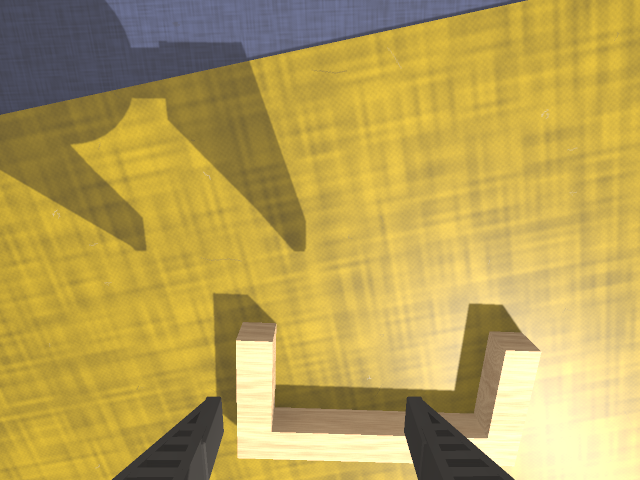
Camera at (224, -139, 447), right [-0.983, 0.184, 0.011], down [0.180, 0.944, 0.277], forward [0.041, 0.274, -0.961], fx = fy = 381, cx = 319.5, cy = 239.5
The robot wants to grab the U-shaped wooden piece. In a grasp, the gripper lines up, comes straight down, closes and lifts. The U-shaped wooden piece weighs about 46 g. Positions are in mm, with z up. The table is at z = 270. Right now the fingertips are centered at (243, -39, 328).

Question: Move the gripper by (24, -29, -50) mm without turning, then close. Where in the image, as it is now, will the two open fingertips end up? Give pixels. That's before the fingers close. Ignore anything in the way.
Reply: (184, 297) and (325, 298)

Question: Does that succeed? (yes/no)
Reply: no
